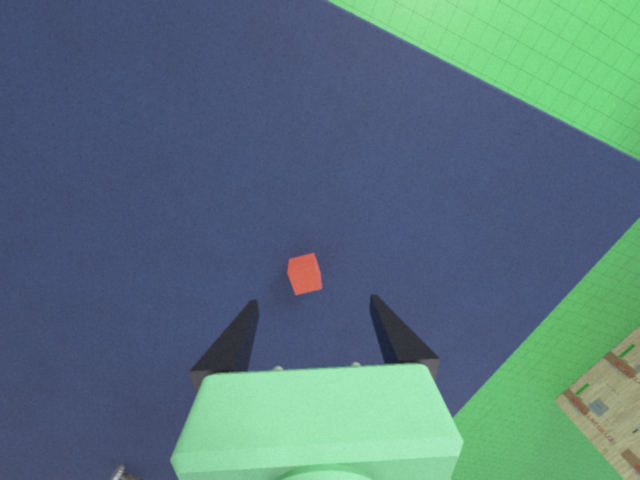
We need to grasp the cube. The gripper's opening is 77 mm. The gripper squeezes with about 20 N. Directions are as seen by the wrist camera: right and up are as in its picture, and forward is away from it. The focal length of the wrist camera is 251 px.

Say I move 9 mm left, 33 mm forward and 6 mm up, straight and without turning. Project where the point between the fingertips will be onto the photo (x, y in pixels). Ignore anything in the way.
(304, 287)

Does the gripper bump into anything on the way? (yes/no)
no
